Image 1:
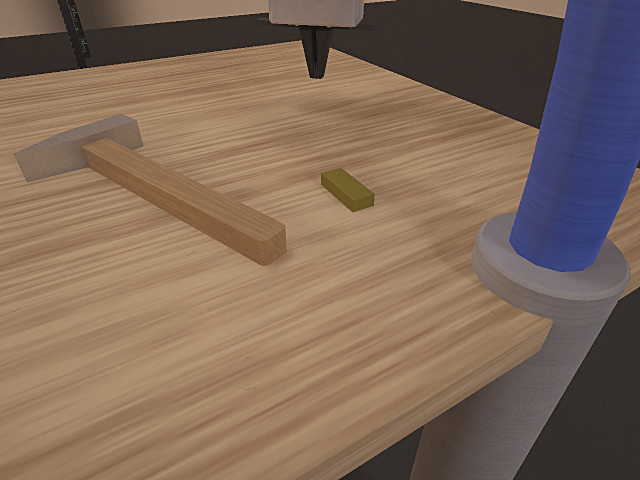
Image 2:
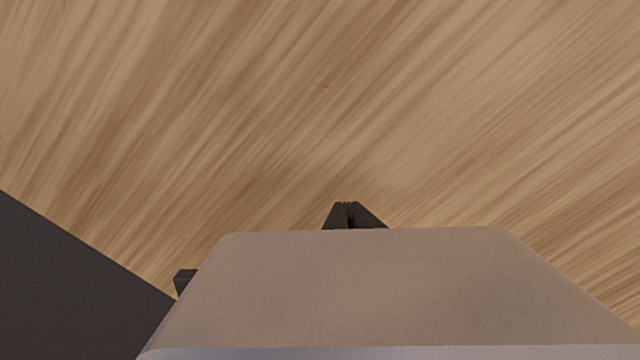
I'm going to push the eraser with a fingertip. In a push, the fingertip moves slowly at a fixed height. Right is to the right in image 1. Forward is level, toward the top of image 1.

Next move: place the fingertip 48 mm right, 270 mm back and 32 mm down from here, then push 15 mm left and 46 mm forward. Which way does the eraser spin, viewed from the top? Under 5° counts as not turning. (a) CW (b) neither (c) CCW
b
